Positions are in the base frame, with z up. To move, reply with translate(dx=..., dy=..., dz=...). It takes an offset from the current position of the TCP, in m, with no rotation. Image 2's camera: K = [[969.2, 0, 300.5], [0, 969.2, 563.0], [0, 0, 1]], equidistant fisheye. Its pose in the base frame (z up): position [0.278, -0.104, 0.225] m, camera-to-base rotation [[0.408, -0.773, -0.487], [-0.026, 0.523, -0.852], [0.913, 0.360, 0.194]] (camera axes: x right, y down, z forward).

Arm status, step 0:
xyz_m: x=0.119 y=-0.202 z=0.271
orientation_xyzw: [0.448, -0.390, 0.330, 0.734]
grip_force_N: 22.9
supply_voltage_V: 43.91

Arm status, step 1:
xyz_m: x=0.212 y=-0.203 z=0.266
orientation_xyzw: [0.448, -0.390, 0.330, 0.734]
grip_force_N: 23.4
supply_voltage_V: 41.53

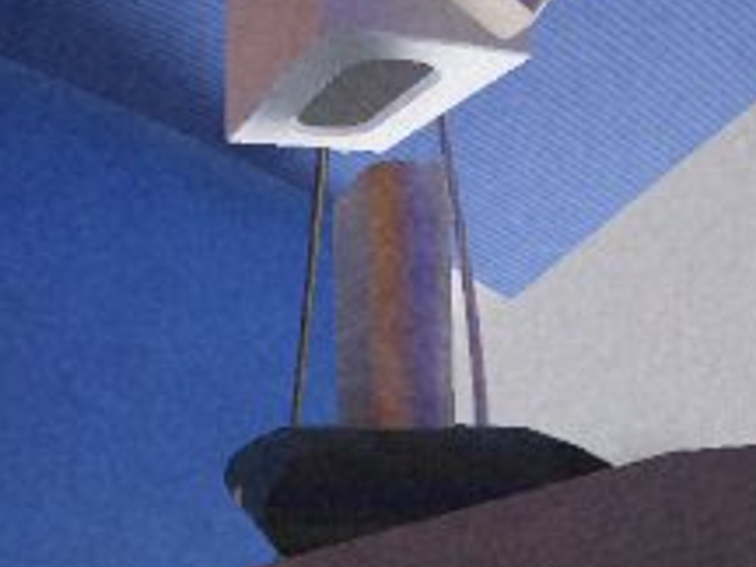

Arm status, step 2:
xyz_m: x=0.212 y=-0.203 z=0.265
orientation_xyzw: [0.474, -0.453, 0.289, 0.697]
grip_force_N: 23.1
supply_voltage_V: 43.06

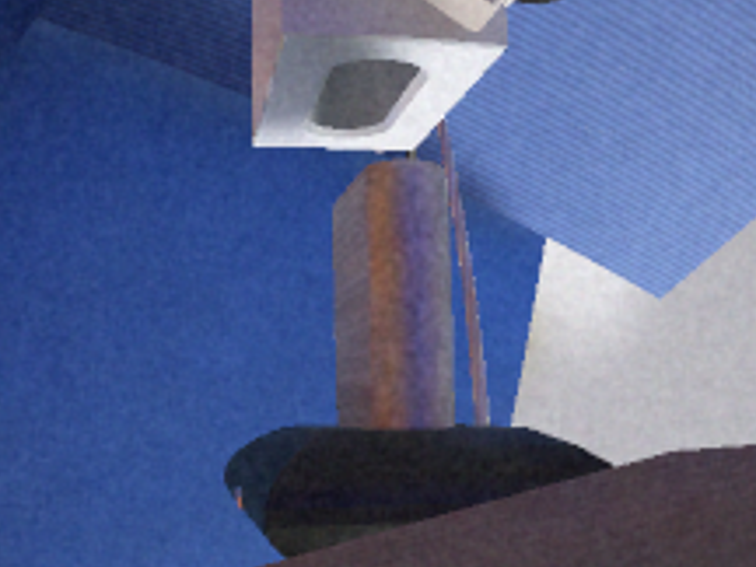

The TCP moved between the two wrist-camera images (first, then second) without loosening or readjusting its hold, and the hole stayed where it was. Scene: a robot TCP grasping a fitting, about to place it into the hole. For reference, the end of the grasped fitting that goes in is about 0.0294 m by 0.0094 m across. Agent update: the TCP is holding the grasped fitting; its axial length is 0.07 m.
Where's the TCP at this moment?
x=0.212 y=-0.203 z=0.265
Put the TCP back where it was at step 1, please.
translate(dx=0.000, dy=0.000, dz=0.001)
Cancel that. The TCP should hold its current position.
translate(dx=0.000, dy=0.000, dz=0.000)
